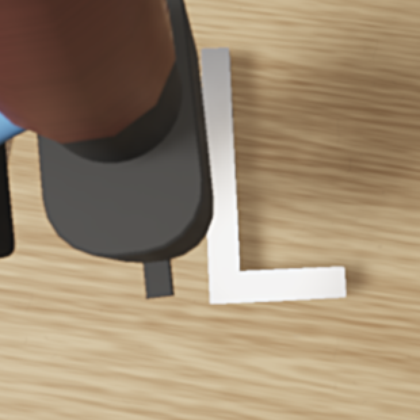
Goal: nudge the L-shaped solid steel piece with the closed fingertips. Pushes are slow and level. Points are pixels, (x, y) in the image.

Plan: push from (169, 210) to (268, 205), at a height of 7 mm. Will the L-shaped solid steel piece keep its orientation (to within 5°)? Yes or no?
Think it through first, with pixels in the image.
In the image, it goes mostly right.
The center of mass is at (240, 206).
The push's line passes through the center of mass.
Pushing right, through the center of mass, slides it with almost no turn.
Answer: Yes
